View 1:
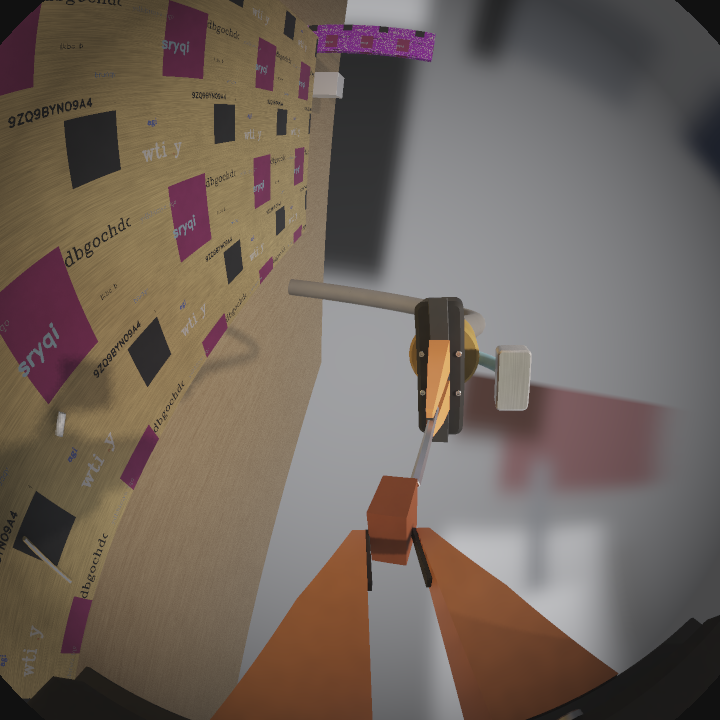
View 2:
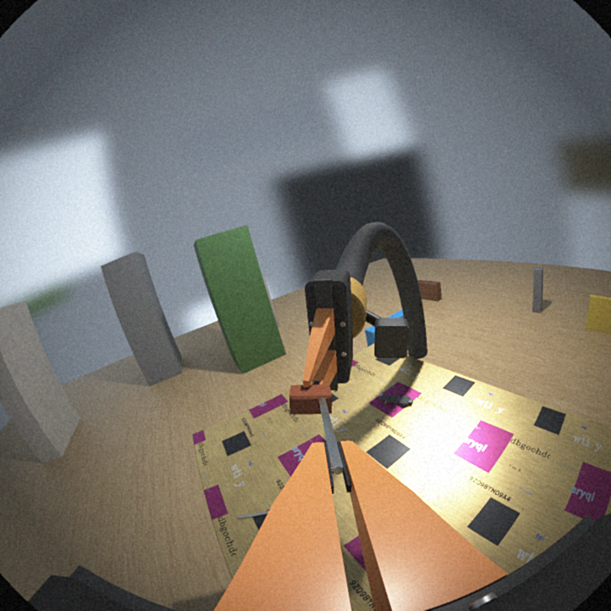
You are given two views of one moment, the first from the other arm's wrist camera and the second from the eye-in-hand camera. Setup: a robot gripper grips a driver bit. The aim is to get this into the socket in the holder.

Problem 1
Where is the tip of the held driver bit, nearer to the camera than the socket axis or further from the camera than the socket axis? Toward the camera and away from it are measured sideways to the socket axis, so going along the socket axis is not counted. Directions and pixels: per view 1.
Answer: Nearer
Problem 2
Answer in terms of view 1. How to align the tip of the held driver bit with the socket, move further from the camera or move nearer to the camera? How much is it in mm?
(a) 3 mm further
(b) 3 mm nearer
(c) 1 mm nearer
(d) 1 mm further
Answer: d
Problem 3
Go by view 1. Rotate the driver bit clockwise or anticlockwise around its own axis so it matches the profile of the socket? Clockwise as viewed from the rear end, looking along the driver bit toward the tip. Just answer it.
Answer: Anticlockwise
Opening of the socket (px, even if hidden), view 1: [403, 488]
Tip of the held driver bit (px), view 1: [414, 484]
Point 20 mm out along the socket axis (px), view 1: [411, 460]
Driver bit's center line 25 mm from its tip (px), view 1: [423, 451]
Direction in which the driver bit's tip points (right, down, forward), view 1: [-0.33, 0.28, -0.90]
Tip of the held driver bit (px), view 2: [322, 400]
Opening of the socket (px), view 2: [321, 404]
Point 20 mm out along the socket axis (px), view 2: [323, 418]
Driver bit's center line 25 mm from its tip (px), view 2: [325, 417]
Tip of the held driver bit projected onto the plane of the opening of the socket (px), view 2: [321, 399]
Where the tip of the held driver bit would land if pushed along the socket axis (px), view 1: [413, 488]
